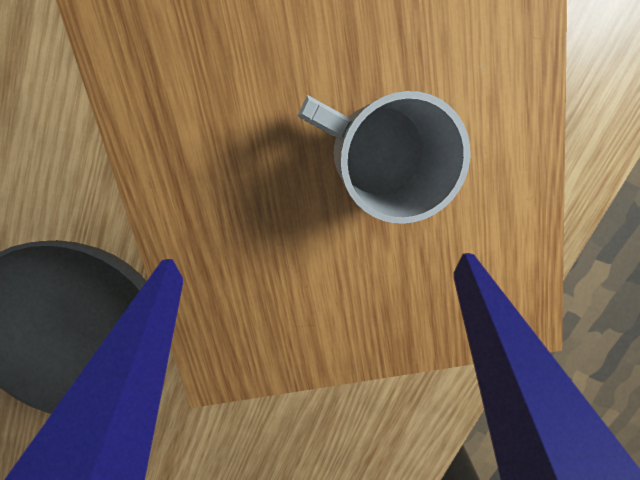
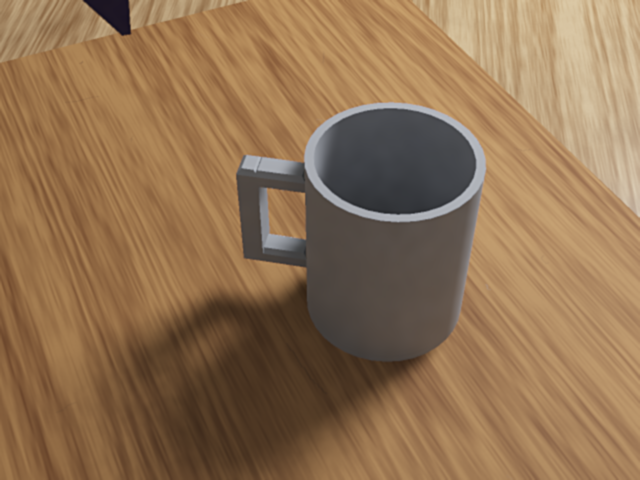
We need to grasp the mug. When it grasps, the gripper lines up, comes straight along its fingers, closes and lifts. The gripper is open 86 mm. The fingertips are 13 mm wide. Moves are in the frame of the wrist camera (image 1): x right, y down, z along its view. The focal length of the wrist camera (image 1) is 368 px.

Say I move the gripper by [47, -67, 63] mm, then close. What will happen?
The fingers miss it, and close on air.

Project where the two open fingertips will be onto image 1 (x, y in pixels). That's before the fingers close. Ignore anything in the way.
[327, 117] and [506, 114]

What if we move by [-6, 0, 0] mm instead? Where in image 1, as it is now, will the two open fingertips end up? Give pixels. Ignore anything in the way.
[158, 268] and [438, 263]

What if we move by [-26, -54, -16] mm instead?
[57, 69] and [383, 63]
